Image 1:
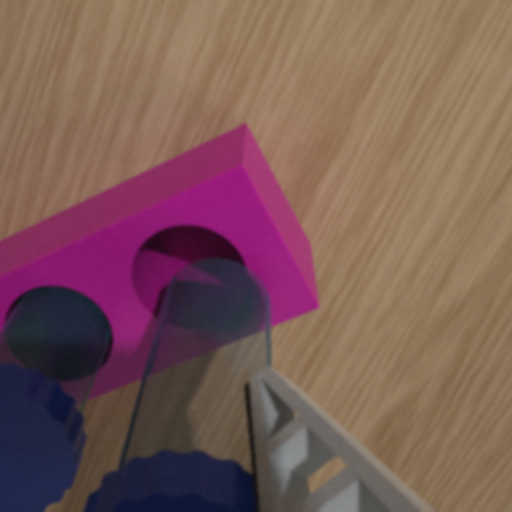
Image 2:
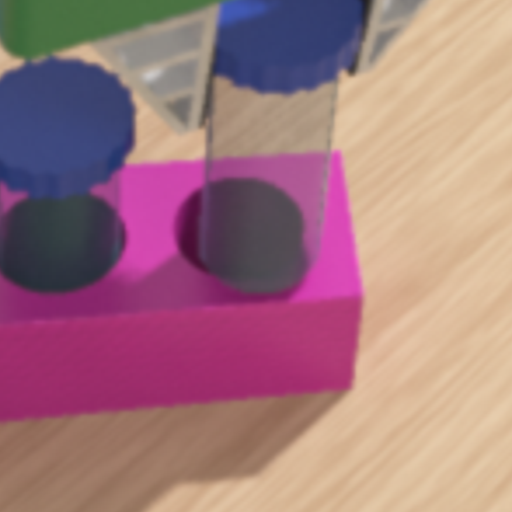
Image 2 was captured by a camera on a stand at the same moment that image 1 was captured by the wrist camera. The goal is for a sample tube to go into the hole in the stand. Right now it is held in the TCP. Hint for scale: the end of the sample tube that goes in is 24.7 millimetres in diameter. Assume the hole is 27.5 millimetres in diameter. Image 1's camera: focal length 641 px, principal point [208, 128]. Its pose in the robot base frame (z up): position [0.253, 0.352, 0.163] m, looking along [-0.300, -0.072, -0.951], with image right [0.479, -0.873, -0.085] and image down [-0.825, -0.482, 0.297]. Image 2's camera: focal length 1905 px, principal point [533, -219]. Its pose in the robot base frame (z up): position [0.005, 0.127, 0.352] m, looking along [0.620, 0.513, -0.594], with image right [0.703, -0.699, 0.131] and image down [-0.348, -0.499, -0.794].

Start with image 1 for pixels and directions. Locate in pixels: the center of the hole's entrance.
[189, 278]
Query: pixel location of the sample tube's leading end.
[217, 304]
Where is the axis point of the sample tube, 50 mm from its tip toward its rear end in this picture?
[196, 478]
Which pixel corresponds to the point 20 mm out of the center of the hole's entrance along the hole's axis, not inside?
[178, 329]
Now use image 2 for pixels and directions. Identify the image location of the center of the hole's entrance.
[239, 226]
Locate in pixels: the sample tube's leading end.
[259, 248]
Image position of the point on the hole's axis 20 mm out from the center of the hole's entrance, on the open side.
[243, 162]
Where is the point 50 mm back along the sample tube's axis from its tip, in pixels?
[274, 76]
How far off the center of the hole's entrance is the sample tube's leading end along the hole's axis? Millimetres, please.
2 mm
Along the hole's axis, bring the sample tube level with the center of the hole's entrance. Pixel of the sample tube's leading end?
[259, 255]
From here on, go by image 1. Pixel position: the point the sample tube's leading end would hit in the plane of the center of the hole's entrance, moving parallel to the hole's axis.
[218, 298]
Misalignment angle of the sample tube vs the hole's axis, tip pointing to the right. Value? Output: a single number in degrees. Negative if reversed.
0
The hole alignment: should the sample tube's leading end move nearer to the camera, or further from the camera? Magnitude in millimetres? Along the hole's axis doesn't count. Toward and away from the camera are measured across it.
nearer, 4 mm
